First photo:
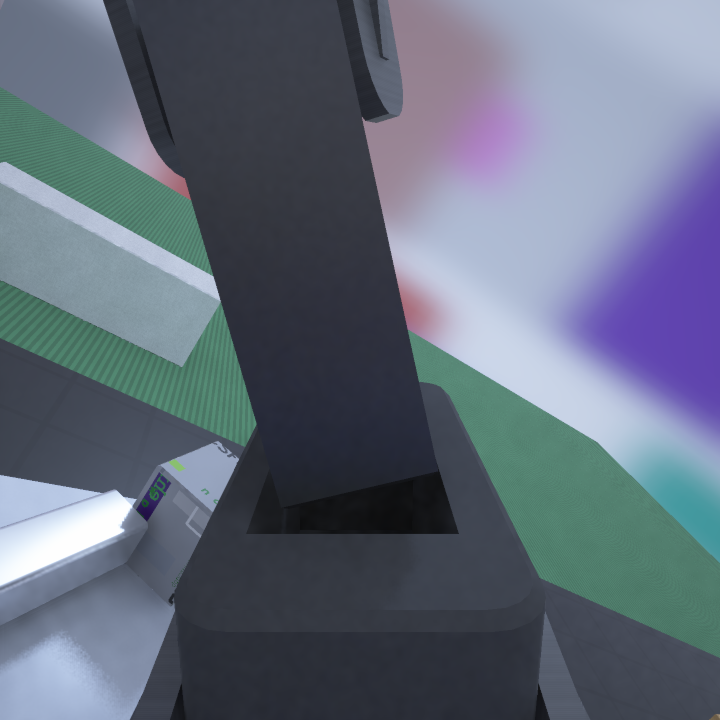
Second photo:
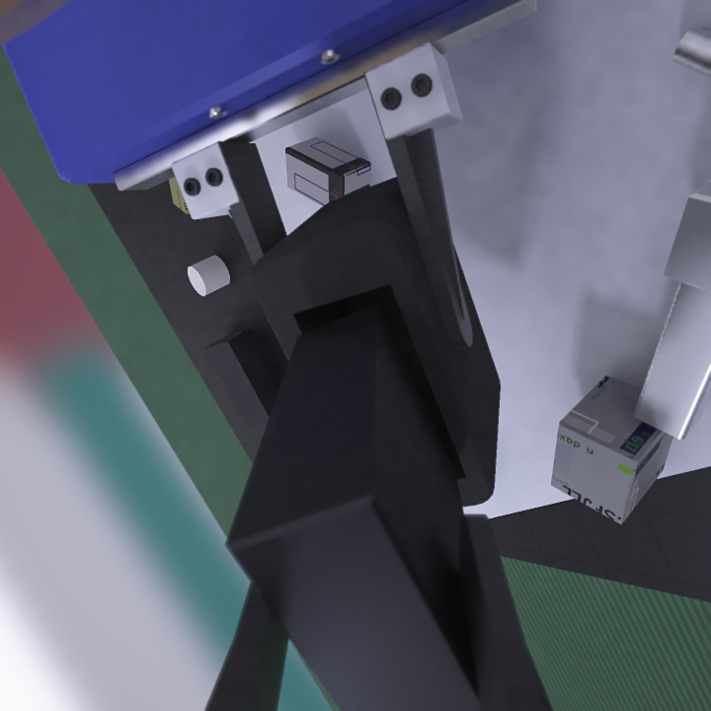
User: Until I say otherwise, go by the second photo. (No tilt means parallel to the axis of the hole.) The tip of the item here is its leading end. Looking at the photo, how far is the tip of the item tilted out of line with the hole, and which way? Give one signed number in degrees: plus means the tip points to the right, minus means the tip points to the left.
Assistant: -10°
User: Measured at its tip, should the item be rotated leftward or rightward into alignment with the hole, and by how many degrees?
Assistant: Rightward, 10°
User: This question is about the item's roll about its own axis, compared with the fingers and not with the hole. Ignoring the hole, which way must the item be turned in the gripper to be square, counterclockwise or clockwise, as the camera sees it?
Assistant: It must be turned clockwise in the gripper.
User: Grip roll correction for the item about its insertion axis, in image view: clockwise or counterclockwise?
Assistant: clockwise
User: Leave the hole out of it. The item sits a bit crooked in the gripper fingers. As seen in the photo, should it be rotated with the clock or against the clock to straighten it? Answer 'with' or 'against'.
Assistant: with
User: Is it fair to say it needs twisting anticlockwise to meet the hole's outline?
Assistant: No
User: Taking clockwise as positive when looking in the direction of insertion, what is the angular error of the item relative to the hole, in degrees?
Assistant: -3°
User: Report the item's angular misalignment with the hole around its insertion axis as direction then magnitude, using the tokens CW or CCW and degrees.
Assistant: CCW 3
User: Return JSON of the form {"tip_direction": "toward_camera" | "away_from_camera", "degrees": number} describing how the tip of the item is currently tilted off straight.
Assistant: {"tip_direction": "away_from_camera", "degrees": 8}
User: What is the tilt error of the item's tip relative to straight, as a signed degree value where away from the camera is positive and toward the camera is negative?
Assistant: +8°
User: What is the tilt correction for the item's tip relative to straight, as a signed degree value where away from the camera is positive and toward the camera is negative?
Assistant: -8°
